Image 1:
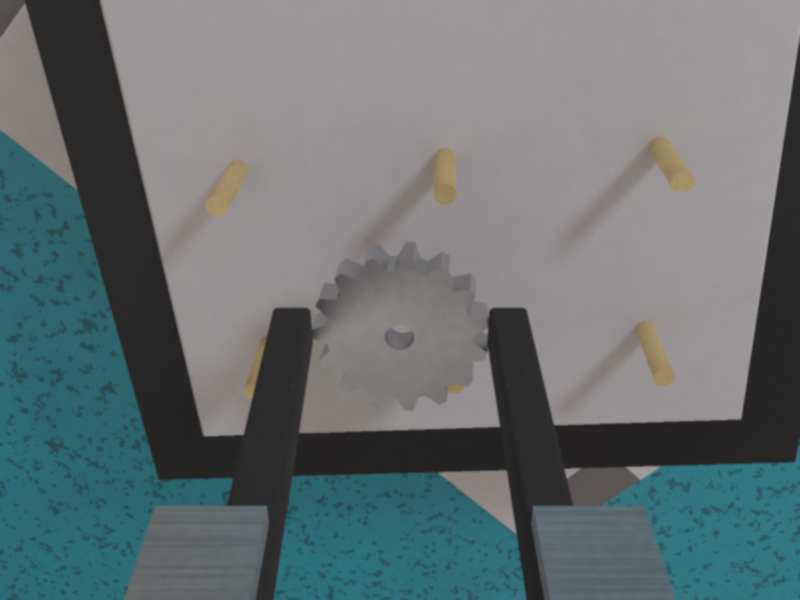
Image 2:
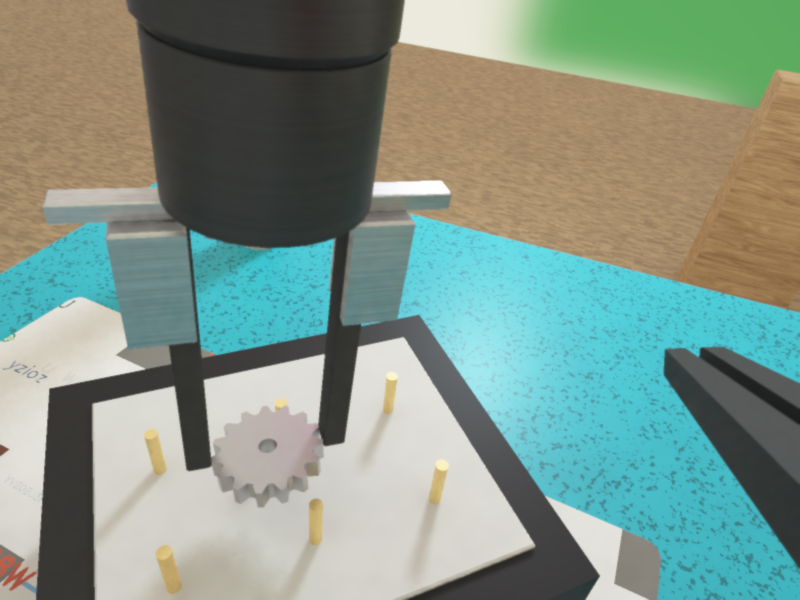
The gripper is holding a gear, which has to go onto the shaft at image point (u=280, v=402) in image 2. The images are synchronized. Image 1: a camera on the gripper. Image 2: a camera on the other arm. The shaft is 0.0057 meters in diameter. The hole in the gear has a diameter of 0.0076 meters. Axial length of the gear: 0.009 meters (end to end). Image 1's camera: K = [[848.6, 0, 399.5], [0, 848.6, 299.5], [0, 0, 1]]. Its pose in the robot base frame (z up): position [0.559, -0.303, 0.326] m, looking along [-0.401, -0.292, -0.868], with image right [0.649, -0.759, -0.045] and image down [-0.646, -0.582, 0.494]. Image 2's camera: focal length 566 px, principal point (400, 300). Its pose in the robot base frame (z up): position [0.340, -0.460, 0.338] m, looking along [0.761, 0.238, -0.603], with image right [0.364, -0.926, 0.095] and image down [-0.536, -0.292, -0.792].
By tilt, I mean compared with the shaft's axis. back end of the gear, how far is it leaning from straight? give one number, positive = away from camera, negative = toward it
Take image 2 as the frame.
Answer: +2°
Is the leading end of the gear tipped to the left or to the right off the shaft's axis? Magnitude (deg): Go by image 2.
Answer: right, 3°
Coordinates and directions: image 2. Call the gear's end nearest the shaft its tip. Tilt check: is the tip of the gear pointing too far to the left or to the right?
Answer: right
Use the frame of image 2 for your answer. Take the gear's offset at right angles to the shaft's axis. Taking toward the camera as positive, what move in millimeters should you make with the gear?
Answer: -35.2 mm
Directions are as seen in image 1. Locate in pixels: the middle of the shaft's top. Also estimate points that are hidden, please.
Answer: (445, 194)
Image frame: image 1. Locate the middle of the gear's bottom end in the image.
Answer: (402, 320)
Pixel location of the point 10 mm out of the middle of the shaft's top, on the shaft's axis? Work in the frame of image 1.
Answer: (445, 210)
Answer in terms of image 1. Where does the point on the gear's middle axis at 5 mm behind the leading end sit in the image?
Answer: (400, 329)
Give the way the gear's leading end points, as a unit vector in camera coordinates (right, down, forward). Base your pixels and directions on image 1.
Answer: [0.09, -0.46, 0.88]
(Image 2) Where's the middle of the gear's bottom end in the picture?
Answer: (269, 459)
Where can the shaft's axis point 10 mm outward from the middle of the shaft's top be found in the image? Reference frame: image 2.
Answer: (280, 388)
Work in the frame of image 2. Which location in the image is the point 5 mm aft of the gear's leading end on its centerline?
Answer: (268, 452)
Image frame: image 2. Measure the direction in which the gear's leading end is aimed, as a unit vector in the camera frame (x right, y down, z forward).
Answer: [-0.04, 0.81, 0.59]
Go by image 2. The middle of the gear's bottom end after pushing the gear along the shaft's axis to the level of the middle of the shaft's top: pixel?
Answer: (270, 465)
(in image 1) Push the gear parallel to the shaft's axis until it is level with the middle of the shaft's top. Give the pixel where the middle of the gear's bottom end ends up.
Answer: (403, 312)
